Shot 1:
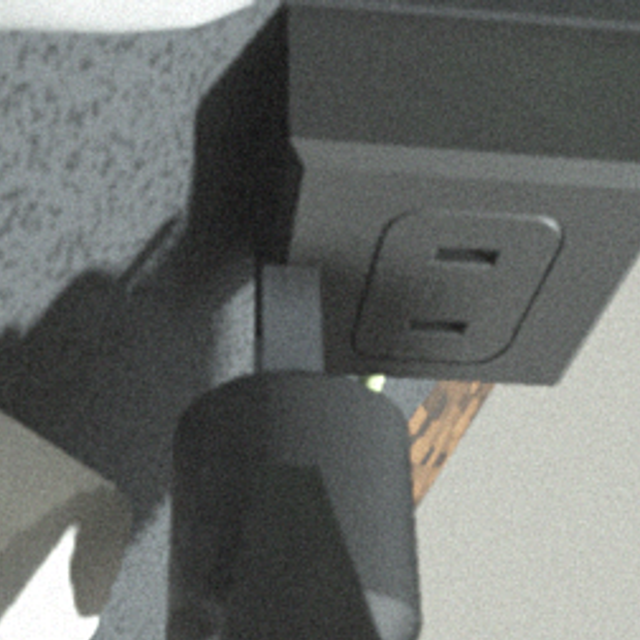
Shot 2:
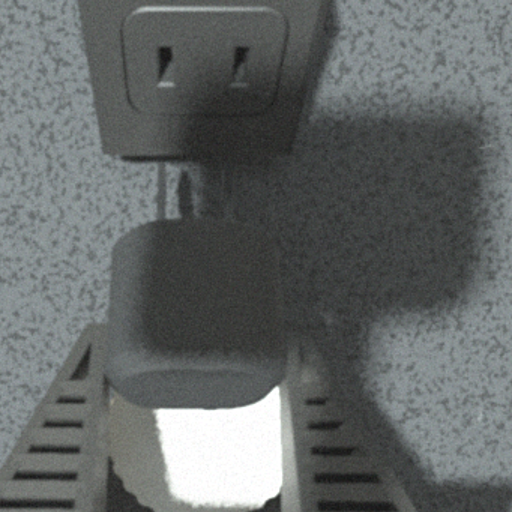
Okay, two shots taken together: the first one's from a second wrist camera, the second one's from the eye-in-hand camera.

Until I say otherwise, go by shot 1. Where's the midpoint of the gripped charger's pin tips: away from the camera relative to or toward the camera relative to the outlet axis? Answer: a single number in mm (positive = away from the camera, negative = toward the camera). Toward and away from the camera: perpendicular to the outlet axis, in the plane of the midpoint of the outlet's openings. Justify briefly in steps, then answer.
Shot 1: tip at [284, 306], outlet at [449, 294]
Shot 2: tip at [194, 172], outlet at [203, 67]
Let g be the gap along the axis, d the offset away from shot 1's camera, and s the offset to the right in shot 1
s ≈ -20.0 mm
In shot 1 it looks -1.8 mm out along the axis: 0.77 g + 0.64 d + 0.06 s = -1.8
In shot 2 it looks -2.0 mm across the axis (right is positive): 0.98 d - 0.19 s = -2.0
Solving: g = 4.1 mm, d = -5.9 mm
Final answer: -5.9
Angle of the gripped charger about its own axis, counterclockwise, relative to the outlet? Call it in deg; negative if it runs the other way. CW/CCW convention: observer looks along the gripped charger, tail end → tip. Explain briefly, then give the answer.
Across its tip, its midline runs from [258, 304] to [310, 307]
Matched to the outlet, that would run from [258, 304] to [310, 307]
So it's rolled about 0°
Final answer: 0
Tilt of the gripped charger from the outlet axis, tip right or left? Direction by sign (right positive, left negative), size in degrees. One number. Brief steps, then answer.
Tip at [284, 306]
20 mm back along its center line: [286, 448]
If it were straight, that would be at [286, 448]
The difference has a component of 0.0 px left
At about 8.84 px/mm, that's 0.0 / 8.84 = 0.0 mm
Its tail end leans asin(0.0 / 20) = 0° that way
Final answer: 0
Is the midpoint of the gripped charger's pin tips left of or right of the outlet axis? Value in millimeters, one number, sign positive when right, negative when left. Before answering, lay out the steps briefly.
Tip at [284, 306], outlet at [449, 294]
Gap along the axis ≈ 4.2 mm
Pushed straight in, it lands at [284, 278]
Its miss has a component of 164.6 px left
Scale that way ≈ 8.21 px/mm
Offset = 164.6 / 8.21 = 20.0 mm
Final answer: -20.0
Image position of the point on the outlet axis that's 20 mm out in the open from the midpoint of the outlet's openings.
[461, 431]
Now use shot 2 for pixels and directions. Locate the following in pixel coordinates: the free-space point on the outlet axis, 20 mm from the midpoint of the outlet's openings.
[204, 160]
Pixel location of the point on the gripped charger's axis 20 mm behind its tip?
[194, 257]
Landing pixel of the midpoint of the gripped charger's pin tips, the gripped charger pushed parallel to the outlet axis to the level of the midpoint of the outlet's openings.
[194, 155]
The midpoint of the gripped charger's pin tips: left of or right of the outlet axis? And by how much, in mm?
1.8 mm left
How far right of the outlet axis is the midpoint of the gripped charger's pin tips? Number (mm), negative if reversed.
-1.8
